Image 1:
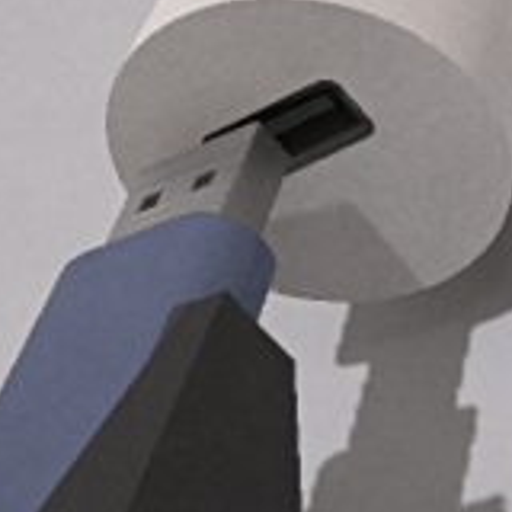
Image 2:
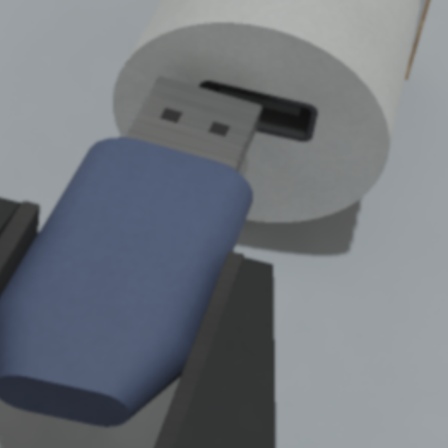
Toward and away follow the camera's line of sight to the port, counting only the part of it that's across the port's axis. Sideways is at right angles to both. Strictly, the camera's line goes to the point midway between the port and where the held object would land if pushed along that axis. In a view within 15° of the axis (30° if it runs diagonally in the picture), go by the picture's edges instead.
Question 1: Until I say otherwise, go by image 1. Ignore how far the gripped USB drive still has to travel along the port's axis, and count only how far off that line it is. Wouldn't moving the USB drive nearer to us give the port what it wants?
Yes
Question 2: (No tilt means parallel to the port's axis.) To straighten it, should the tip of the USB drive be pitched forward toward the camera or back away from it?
The tip should be pitched back away from the camera.
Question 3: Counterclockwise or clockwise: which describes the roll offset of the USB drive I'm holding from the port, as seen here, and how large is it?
Clockwise, 3°.
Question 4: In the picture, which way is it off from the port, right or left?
left
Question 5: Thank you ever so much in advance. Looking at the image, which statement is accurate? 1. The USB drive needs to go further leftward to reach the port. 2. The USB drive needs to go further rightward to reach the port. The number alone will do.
2
